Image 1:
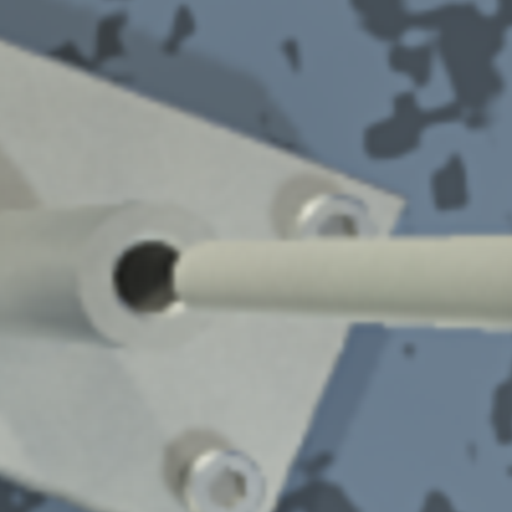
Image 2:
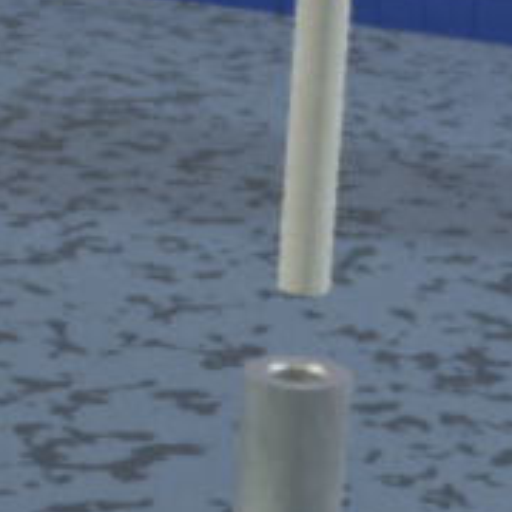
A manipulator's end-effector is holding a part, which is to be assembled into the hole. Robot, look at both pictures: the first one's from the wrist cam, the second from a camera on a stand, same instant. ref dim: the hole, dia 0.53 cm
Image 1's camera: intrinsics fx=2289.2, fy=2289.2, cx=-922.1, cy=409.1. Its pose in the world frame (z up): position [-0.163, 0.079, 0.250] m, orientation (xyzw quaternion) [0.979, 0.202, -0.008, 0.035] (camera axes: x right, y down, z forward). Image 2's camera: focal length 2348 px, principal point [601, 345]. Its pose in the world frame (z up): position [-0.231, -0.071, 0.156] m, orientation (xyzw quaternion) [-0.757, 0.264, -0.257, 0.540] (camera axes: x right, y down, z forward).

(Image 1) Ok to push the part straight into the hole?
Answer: Yes. It's lined up and straight, so slide it straight in.
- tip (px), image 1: [210, 277]
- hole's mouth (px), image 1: [153, 276]
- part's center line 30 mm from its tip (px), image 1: [465, 282]
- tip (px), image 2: [303, 288]
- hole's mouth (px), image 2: [297, 372]
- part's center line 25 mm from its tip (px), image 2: [321, 34]
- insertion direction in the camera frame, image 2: [-0.10, 0.95, 0.29]
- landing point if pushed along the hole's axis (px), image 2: [297, 372]
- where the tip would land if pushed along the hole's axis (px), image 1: [153, 276]

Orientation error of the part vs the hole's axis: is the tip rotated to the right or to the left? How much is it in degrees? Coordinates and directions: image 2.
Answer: 0°
